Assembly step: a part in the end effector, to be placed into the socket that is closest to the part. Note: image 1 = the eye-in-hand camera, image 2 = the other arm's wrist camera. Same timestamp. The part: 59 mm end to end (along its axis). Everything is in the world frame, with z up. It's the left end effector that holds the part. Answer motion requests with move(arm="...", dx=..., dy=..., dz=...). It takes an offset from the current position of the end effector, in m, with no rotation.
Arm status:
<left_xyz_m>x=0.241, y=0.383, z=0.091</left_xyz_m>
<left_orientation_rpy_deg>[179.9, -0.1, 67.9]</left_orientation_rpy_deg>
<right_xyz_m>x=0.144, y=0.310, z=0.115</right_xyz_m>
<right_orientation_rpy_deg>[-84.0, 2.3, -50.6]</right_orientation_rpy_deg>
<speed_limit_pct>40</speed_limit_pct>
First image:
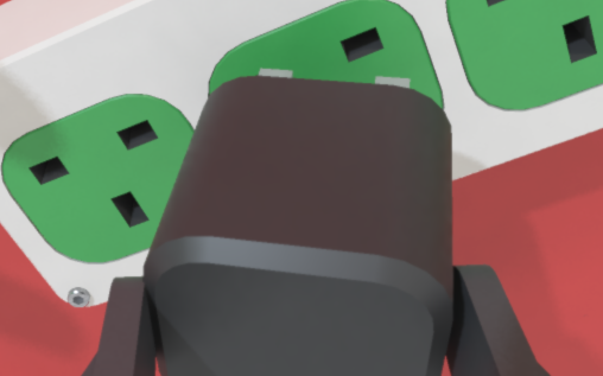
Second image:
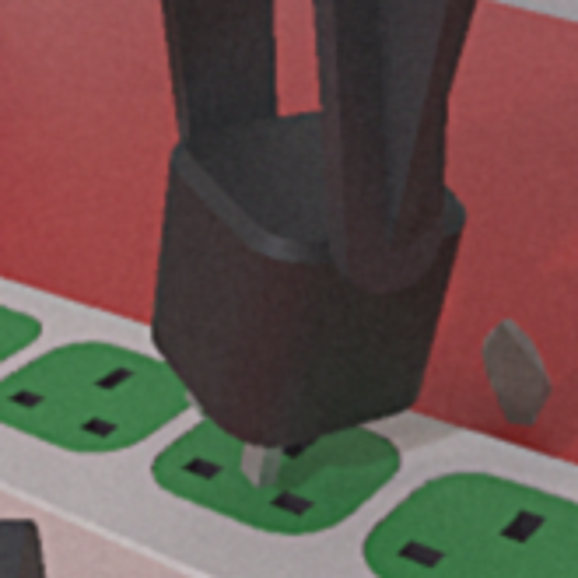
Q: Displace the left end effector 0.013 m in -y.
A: move(arm="left", dx=0.000, dy=-0.013, dz=0.000)
